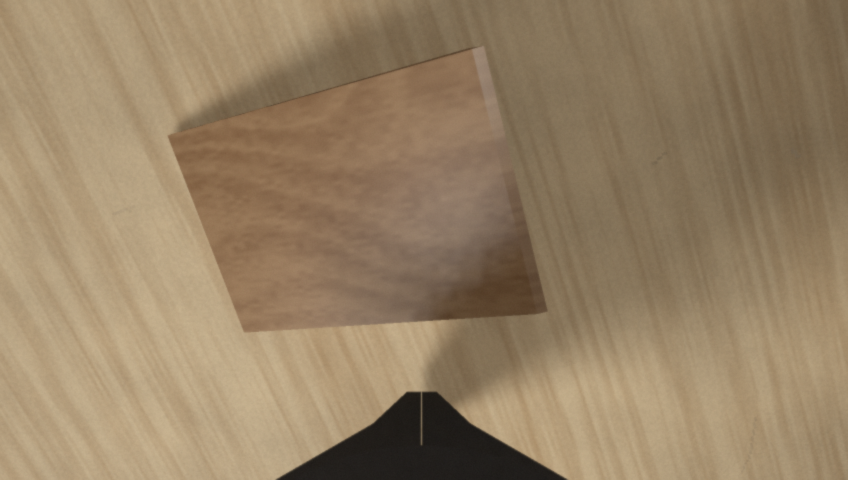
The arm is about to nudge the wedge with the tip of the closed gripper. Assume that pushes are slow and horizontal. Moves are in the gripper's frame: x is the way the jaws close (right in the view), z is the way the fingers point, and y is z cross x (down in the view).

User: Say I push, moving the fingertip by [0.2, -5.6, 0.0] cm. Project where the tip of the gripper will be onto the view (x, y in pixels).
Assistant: [432, 189]

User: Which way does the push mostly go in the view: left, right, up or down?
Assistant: up

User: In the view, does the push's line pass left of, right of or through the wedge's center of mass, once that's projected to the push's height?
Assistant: Right of it

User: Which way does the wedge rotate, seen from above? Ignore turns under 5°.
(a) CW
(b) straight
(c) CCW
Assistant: c
